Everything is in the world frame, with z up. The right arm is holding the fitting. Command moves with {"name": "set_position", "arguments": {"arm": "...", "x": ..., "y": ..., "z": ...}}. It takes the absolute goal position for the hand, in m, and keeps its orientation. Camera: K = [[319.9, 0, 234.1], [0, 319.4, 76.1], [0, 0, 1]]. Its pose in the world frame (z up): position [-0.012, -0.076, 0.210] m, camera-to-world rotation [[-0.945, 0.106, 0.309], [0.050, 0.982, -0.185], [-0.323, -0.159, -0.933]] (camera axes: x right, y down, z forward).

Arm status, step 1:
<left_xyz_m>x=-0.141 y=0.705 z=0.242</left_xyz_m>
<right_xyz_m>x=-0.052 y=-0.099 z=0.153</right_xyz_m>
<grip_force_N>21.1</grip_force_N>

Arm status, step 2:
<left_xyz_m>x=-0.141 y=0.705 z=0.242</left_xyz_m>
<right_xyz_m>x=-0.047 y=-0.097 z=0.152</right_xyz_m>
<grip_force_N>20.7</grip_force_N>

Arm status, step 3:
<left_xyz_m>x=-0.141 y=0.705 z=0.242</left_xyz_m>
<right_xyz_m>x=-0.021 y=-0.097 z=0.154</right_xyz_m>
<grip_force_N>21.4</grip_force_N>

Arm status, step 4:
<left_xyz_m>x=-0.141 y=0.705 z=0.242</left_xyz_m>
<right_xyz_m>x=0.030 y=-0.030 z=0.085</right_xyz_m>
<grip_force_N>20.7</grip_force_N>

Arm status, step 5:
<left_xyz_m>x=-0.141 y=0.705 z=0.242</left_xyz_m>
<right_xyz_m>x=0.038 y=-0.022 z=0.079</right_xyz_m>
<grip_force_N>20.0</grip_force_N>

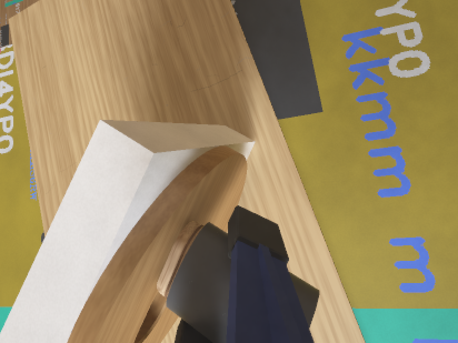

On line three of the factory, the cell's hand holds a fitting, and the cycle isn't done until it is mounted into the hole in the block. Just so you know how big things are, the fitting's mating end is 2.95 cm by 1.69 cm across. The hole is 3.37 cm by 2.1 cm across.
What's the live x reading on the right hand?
0.038 m
